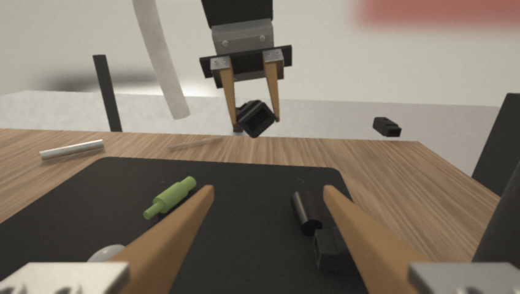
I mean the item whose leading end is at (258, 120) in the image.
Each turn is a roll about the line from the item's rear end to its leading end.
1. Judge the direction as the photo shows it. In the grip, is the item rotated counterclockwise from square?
yes
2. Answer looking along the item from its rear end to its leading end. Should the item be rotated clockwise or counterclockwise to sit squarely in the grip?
counterclockwise
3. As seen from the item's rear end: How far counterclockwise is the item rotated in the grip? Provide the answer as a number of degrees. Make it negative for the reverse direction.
-31
